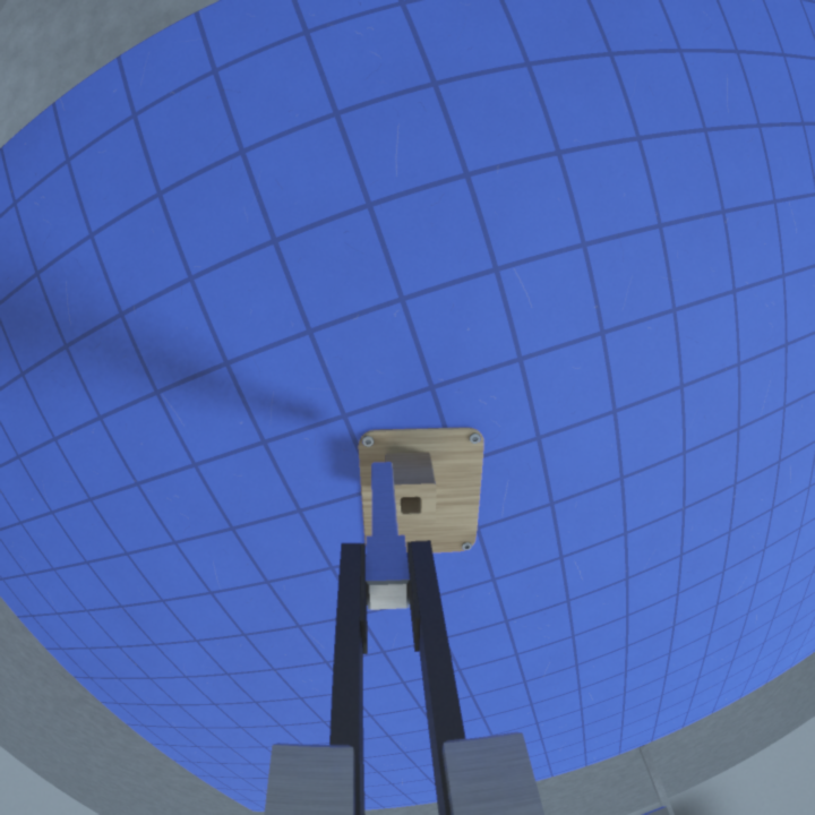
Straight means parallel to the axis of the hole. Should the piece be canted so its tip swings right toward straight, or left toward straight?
Right
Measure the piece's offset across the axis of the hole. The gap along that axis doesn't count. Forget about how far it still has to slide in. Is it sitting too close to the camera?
Yes
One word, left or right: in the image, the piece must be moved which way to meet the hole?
right
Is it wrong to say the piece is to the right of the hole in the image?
Yes
